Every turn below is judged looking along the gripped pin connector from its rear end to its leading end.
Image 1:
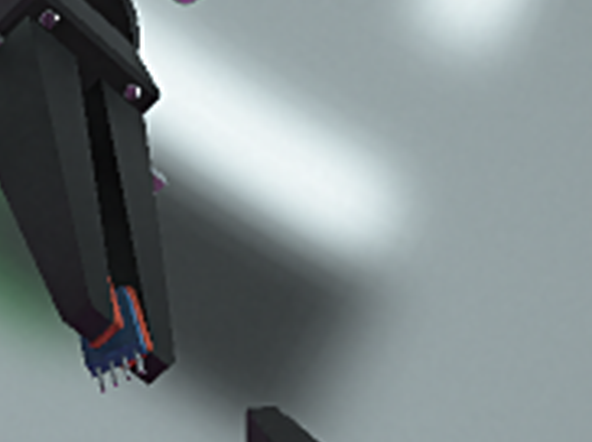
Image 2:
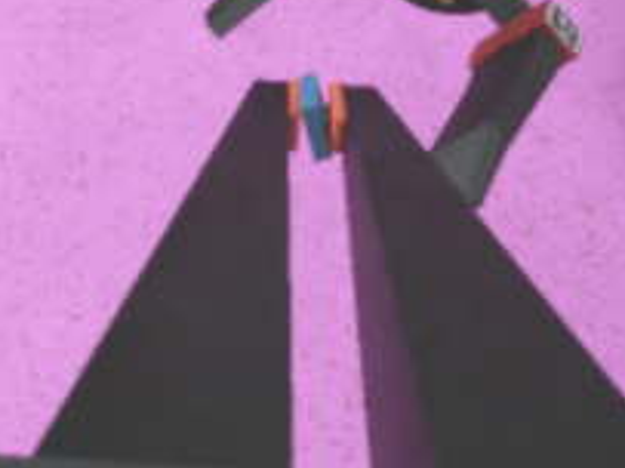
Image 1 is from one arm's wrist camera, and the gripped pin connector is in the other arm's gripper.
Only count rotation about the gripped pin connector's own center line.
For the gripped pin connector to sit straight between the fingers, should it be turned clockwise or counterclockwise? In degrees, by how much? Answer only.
Clockwise, 19°
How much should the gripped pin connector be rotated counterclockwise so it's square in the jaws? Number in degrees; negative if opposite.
-19
